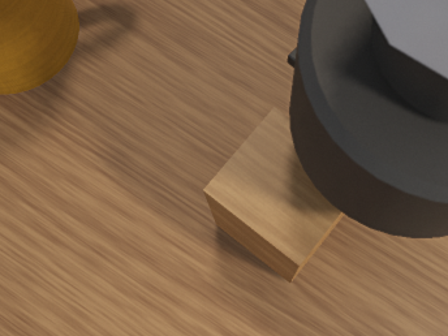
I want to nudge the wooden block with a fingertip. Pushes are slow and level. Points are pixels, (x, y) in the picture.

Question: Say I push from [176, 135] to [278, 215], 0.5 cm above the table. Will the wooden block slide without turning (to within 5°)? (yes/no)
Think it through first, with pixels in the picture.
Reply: In the picture, it goes mostly right.
The center of mass is at [283, 203]. Projected to the push's height, it's at [280, 217].
The push's line passes through the center of mass.
Pushing right, through the center of mass, slides it with almost no turn.
Answer: yes
